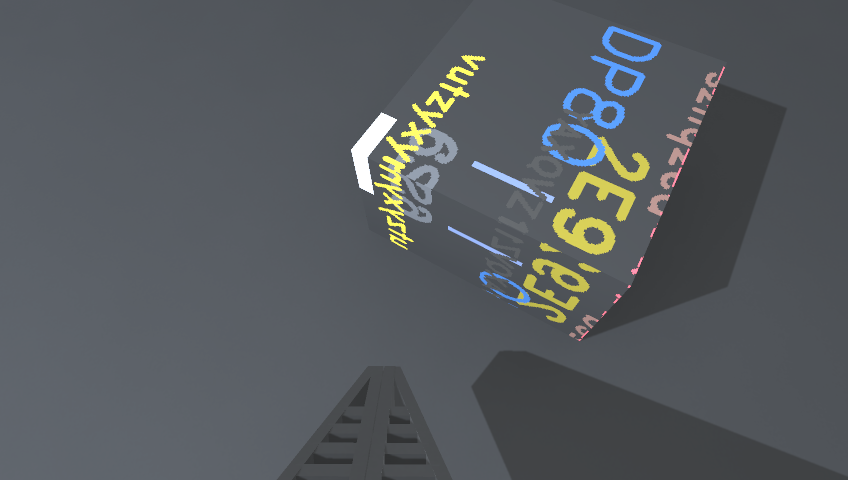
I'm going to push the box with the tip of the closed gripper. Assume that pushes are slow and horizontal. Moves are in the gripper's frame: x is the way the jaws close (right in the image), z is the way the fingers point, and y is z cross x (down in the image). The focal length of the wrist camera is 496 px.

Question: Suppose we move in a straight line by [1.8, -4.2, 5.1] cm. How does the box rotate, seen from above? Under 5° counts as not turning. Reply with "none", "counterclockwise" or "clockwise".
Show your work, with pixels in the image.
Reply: The push goes from [384, 385] to [458, 146].
In the image, it goes mostly up.
The center of mass is at [533, 152]. Projected to the push's height, it's at [538, 135].
The push's line passes left of the center of mass.
Pushing up, left of the center of mass, turns it clockwise.
Answer: clockwise

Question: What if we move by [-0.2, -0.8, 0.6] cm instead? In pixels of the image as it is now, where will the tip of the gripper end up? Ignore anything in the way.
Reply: [377, 340]

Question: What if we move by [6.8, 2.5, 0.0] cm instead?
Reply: [676, 471]

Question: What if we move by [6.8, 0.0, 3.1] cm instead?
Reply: [640, 311]

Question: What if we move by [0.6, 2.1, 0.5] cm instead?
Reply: [415, 442]

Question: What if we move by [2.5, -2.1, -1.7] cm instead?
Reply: [518, 353]
